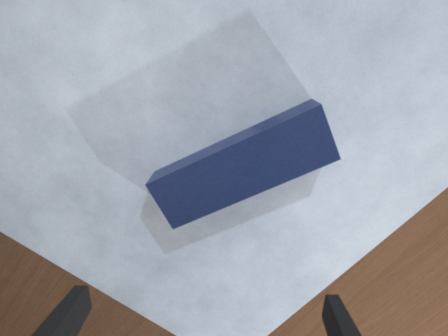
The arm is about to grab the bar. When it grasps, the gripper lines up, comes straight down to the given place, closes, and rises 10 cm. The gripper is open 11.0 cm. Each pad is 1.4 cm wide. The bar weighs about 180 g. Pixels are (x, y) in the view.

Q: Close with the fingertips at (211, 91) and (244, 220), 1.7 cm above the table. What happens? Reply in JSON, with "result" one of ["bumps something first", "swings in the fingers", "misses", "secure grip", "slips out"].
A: {"result": "secure grip"}
